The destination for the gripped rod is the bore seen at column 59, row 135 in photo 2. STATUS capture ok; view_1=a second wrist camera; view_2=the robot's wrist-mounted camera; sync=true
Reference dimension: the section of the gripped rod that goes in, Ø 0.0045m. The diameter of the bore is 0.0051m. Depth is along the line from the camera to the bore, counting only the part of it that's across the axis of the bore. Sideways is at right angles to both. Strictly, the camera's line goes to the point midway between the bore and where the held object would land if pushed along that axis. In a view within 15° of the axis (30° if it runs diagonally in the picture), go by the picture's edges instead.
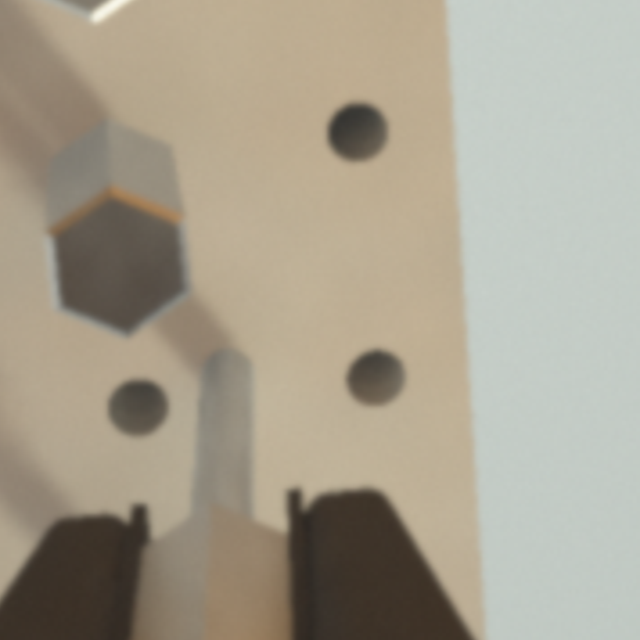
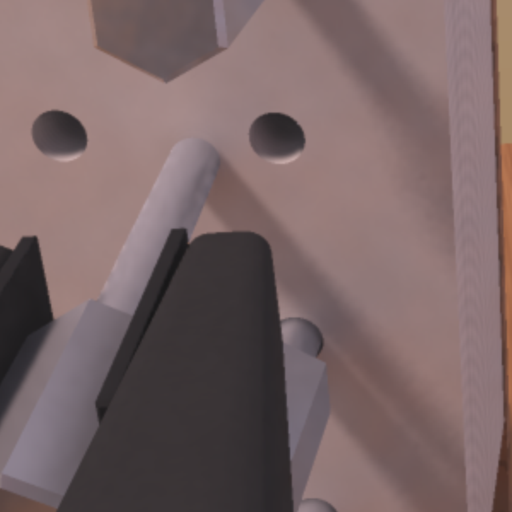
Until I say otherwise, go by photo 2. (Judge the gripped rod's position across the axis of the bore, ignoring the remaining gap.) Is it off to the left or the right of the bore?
right
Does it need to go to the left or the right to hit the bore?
left
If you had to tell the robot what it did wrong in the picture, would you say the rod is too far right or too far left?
I'd say it's too far right.
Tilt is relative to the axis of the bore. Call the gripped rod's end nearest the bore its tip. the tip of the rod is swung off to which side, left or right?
left
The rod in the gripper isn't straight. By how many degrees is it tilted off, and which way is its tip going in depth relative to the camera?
4°, tip away from the camera
